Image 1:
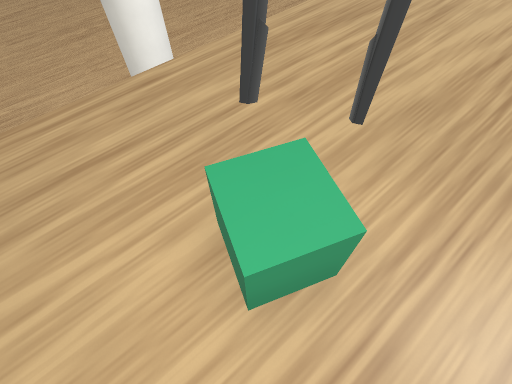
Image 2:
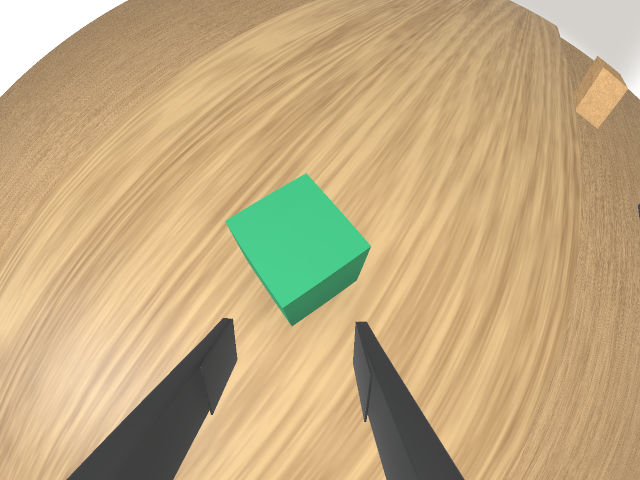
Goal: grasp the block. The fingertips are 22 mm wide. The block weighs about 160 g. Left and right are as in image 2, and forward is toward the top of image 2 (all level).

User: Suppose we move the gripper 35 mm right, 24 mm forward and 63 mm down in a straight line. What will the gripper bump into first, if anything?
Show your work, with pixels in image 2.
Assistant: Path of the gripper's tip: (293, 342) to (353, 316)
Height above the table: 59 mm to -4 mm
After 39 mm, a finger hits the block at (281, 309).
Answer: The block
